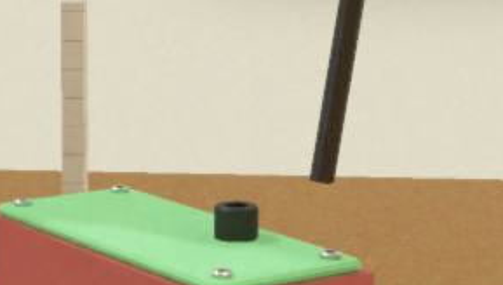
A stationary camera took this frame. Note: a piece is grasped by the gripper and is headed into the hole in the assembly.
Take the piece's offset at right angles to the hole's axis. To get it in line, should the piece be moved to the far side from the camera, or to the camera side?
To the far side from the camera, 15.2 mm.
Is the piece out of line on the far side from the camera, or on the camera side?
On the camera side, 15.2 mm.
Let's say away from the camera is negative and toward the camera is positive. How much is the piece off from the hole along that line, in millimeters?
+15.2 mm
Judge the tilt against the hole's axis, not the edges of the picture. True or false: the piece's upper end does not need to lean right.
true
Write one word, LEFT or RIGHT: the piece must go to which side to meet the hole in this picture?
LEFT
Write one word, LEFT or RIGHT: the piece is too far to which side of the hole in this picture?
RIGHT
